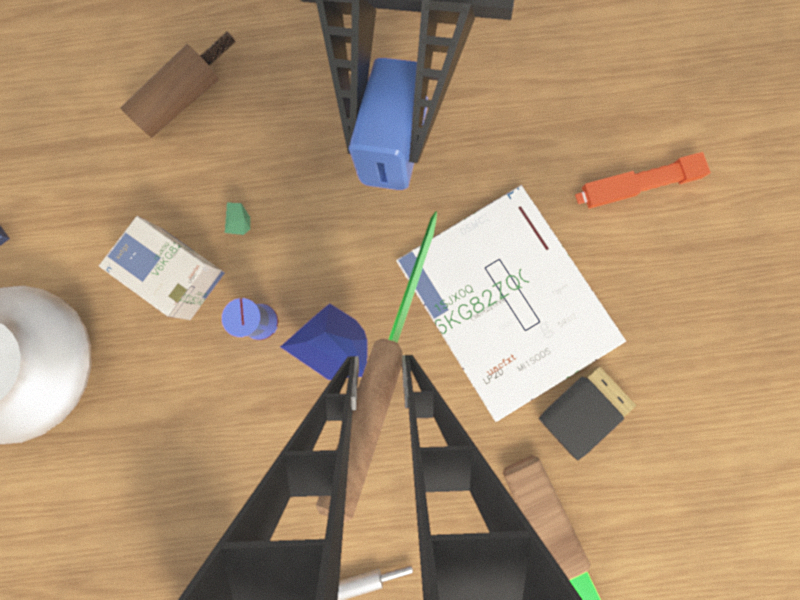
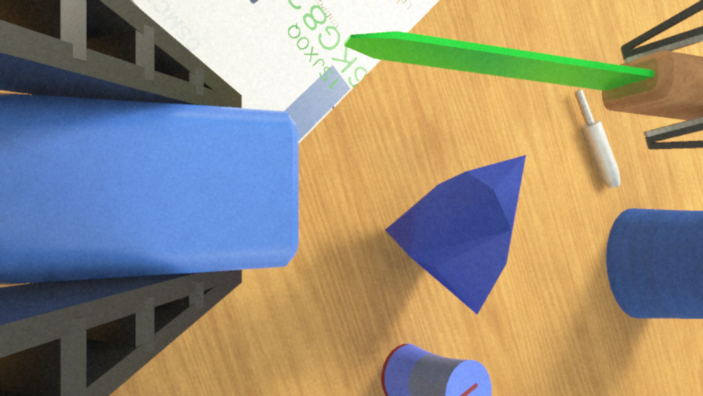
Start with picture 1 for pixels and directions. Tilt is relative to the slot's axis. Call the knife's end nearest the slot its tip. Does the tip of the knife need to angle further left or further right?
Further left

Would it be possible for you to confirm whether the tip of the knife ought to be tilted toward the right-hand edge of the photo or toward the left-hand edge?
It ought to be tilted toward the left-hand edge.

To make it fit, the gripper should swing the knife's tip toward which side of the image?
Left

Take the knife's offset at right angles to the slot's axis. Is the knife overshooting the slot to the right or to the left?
right

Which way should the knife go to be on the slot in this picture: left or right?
left

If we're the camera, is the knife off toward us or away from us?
toward us

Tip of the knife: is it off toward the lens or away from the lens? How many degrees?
Away from the lens, 10°

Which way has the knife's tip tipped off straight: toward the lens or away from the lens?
Away from the lens, by 10°.

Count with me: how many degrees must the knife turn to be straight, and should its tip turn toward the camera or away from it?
10 degrees, toward the camera.
